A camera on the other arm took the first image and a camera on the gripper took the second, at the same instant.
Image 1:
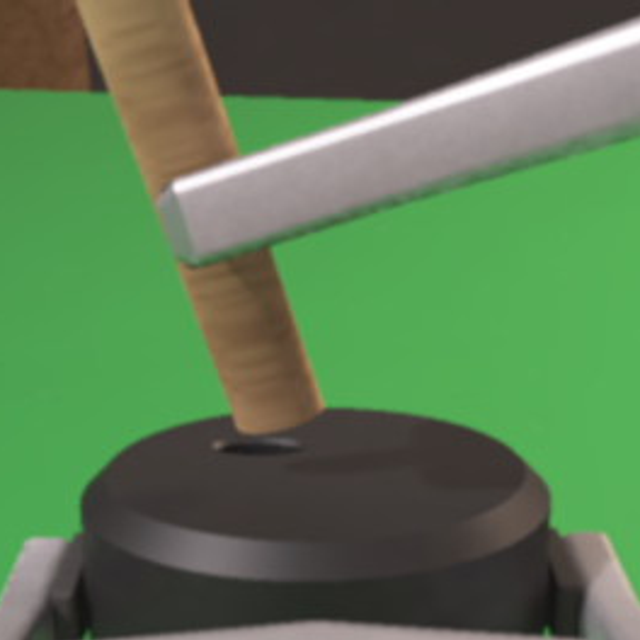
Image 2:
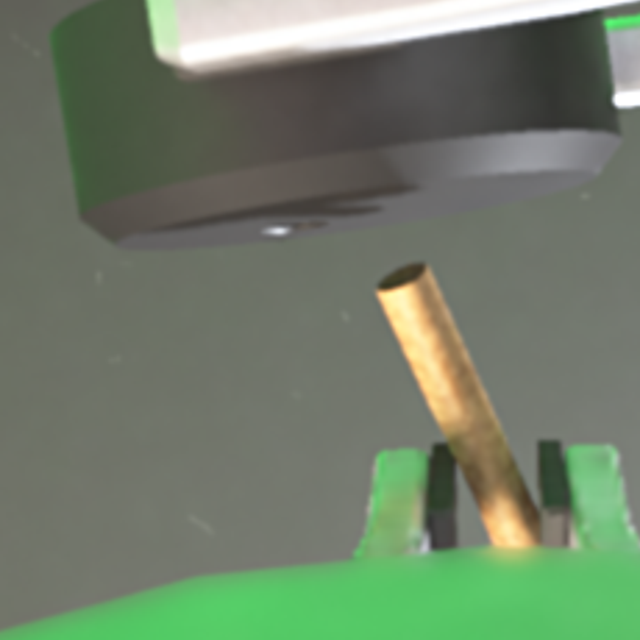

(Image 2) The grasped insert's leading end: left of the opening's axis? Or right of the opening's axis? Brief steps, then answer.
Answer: Tip at [402, 277], opening at [295, 227]
Gap along the axis ≈ 5.4 mm
Pushed straight in, it lands at [391, 210]
Its miss has a component of 98.1 px right
Scale that way ≈ 12.33 px/mm
Offset = 98.1 / 12.33 = 8.0 mm
Answer: right
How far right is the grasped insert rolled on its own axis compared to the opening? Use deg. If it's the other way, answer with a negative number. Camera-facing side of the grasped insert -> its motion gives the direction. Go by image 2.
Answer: -1
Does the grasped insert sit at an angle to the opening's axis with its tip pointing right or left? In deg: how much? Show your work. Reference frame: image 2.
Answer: Tip at [402, 277]
20 mm back along its center line: [499, 491]
If it were straight, that would be at [439, 521]
The difference has a component of 66.5 px right
At about 12.07 px/mm, that's 66.5 / 12.07 = 5.5 mm
Its tail end leans asin(5.5 / 20) = 16° that way, so its tip points left
Answer: left, 16°
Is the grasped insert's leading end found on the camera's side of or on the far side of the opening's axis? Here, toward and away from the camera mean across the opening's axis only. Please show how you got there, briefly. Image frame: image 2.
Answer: Image 2: tip at [402, 277], opening at [295, 227]
Image 1: tip at [280, 416], opening at [259, 446]
Let g be the gap along the axis, d the offset away from image 2's camera, and s the offset to the right in image 2
s ≈ 8.0 mm
In image 2 it looks 5.1 mm out along the axis: 1.0 g + 0.08 d = 5.1
In image 1 it looks 1.9 mm across the axis (right is positive): -0.98 d - 0.2 s = 1.9
Solving: g = 5.4 mm, d = -3.6 mm
Answer: camera's side
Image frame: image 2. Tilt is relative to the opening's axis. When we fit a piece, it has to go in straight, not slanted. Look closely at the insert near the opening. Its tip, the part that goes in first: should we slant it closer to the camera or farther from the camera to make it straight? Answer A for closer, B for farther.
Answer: B
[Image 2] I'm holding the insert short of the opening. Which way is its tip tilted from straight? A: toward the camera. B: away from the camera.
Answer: A
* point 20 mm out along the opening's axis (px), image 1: [253, 232]
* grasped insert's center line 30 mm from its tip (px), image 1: [165, 95]
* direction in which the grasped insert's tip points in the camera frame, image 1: [0.28, 0.77, 0.57]
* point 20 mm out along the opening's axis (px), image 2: [333, 468]
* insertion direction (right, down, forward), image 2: [-0.15, -0.99, -0.08]
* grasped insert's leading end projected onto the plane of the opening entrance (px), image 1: [281, 475]
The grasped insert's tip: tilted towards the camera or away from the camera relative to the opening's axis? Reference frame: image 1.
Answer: away
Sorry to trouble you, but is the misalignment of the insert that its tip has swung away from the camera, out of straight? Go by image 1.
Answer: Yes
